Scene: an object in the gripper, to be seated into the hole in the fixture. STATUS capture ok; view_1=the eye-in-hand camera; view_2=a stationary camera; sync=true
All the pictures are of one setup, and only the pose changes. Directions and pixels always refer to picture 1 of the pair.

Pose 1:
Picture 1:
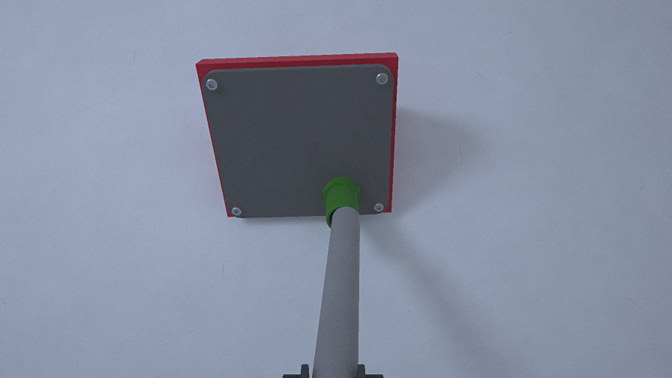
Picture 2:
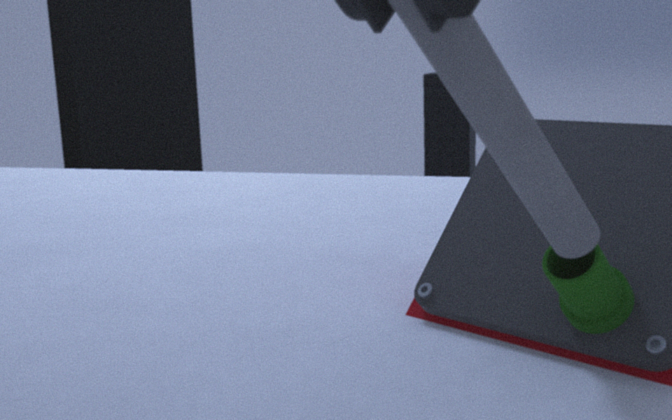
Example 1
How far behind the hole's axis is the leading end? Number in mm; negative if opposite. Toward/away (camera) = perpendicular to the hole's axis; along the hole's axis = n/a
-3.8
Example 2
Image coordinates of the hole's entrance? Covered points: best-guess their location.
(342,219)
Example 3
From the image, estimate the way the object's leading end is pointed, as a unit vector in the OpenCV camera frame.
[0.06, -0.47, 0.88]

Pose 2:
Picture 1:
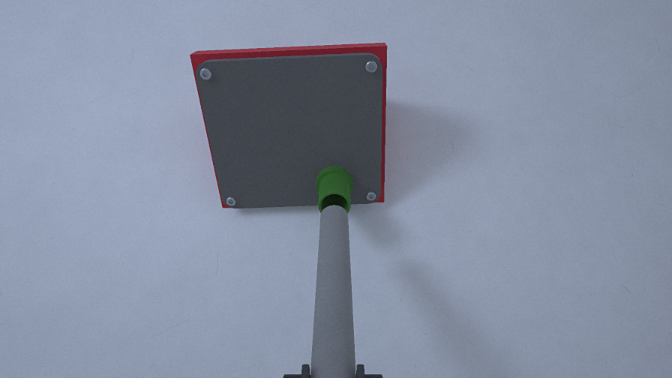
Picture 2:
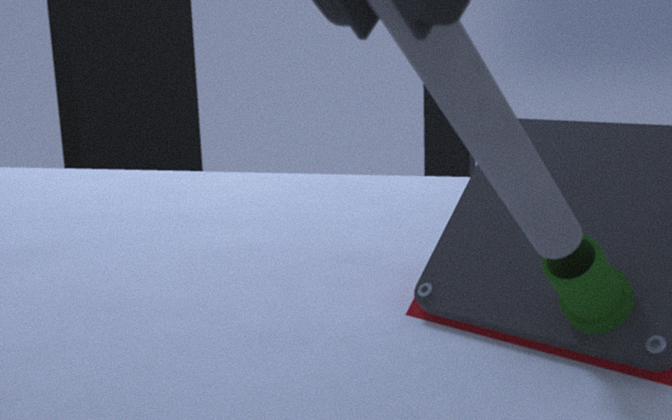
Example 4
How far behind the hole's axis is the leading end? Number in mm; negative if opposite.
0.0
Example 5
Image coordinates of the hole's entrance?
(334,206)
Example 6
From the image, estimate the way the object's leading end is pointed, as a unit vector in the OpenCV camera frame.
[0.00, -0.48, 0.88]

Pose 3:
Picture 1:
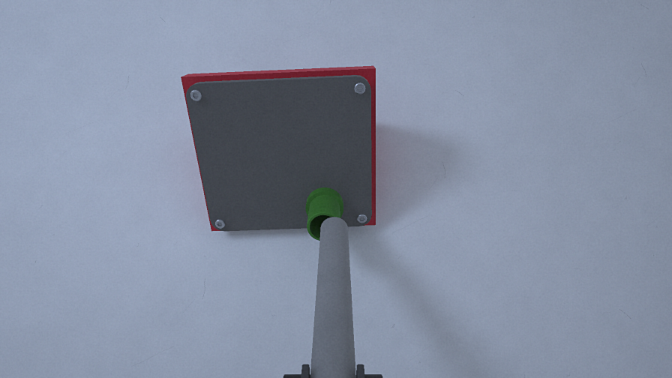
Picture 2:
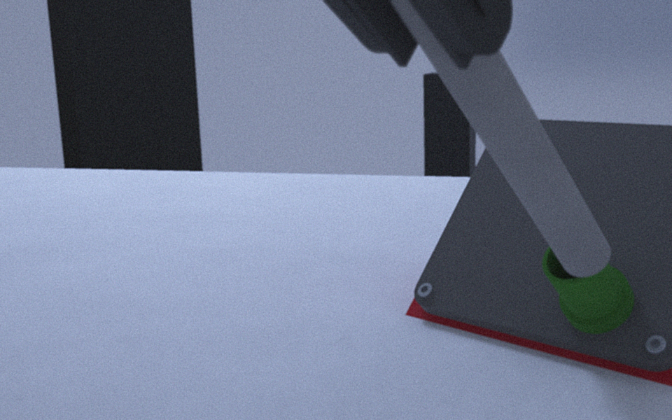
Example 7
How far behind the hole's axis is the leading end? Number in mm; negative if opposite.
-0.6
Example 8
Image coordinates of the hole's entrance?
(323,227)
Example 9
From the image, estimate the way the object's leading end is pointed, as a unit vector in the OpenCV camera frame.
[0.00, -0.41, 0.91]

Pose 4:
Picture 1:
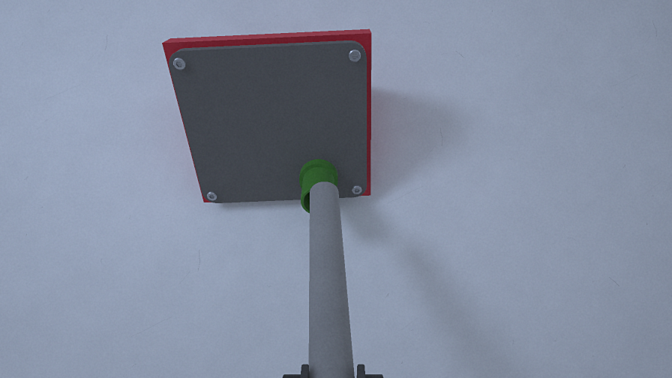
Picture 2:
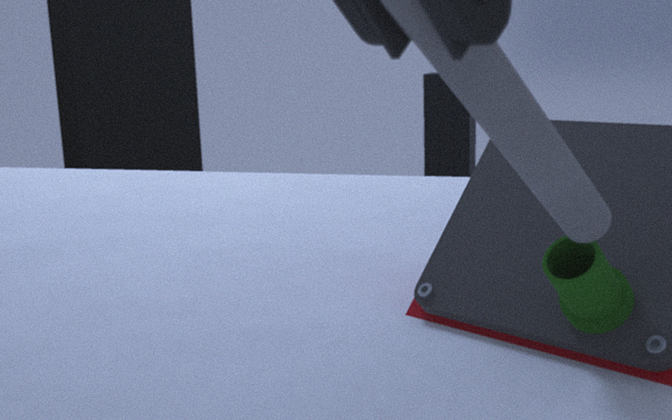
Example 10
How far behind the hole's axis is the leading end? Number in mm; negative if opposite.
-9.0
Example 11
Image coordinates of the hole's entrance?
(317,201)
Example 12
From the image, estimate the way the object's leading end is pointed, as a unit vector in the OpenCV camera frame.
[-0.05, -0.62, 0.78]
